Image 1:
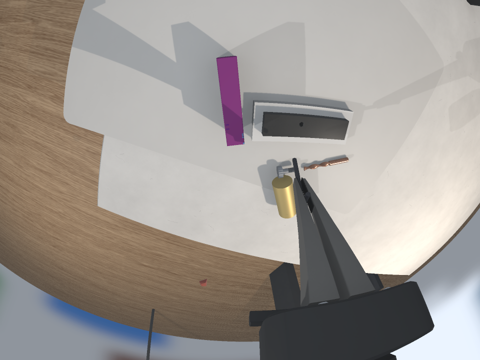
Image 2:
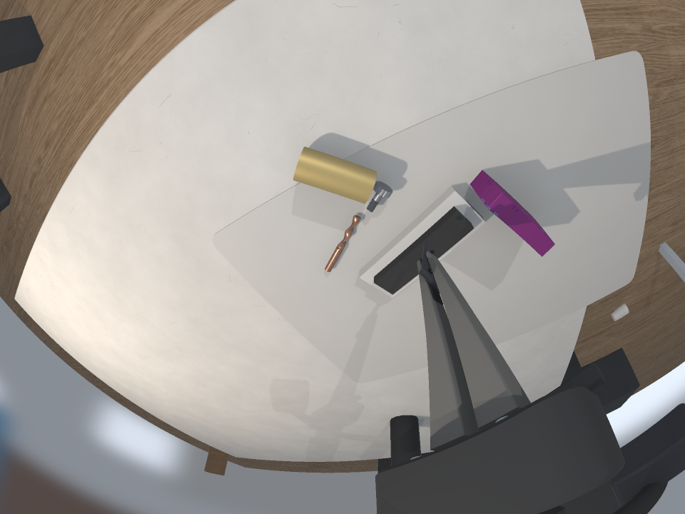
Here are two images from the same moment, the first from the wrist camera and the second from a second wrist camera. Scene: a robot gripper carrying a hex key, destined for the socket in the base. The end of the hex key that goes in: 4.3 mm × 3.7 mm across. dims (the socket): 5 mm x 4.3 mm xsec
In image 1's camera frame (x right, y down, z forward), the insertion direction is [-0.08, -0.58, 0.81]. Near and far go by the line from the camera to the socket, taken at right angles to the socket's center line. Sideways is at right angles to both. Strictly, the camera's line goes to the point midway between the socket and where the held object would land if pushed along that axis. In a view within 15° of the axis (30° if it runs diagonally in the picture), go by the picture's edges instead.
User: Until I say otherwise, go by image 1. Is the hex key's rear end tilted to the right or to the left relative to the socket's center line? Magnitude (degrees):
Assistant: left, 4°
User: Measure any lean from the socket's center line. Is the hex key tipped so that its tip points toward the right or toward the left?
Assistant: Its tip points toward the right.
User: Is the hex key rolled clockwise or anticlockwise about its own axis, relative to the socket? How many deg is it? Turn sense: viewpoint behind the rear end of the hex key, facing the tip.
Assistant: Can't tell exactly from this view: probably between 28° clockwise and 26° anticlockwise. A closer look or another angle would help.
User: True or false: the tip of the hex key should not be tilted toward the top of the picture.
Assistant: True
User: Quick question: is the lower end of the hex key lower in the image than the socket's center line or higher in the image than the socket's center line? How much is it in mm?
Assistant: lower, 25.9 mm
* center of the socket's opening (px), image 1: (301, 124)
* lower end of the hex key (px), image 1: (294, 159)
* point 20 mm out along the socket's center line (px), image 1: (308, 131)
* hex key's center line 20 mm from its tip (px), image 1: (297, 176)
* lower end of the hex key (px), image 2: (426, 244)
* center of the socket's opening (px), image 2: (432, 252)
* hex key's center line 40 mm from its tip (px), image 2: (424, 267)
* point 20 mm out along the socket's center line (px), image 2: (437, 268)
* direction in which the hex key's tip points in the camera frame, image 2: [0.29, -0.36, 0.89]
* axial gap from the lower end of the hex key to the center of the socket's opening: 24.5 mm
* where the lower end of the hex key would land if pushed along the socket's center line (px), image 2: (420, 225)
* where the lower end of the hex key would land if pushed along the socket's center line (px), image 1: (287, 147)
